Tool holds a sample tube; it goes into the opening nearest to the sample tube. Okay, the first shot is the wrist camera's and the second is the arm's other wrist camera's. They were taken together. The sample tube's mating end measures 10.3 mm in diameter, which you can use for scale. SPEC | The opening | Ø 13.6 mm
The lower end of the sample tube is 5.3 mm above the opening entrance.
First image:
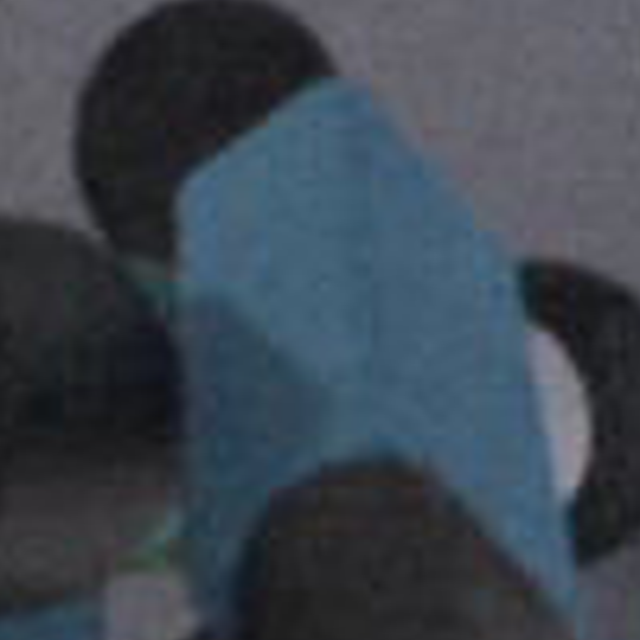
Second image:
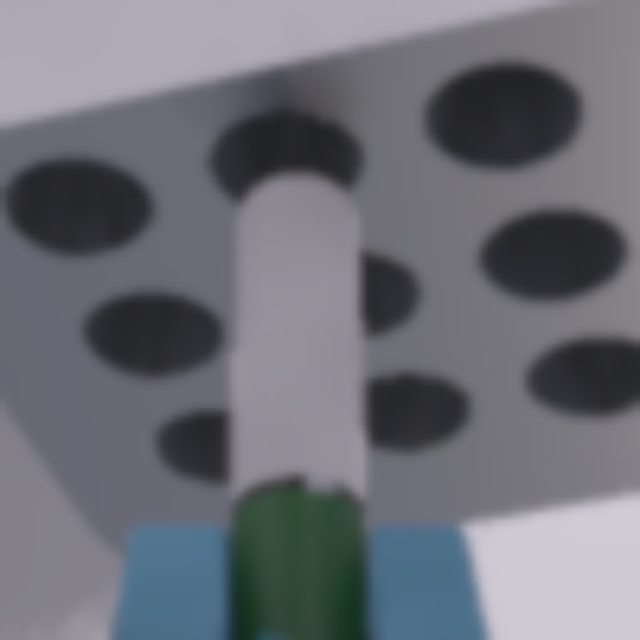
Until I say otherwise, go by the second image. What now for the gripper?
It's lined up and straight, so slide it straight in.
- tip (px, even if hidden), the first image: (478, 428)
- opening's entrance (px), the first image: (532, 416)
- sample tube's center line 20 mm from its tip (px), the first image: (321, 423)
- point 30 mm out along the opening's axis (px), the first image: (299, 406)
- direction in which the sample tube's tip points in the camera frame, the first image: [0.39, 0.15, 0.91]
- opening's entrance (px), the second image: (286, 165)
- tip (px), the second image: (297, 211)
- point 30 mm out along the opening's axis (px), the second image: (285, 449)
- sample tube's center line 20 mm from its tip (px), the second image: (298, 400)
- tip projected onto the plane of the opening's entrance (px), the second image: (297, 165)
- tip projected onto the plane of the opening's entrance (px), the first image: (514, 429)
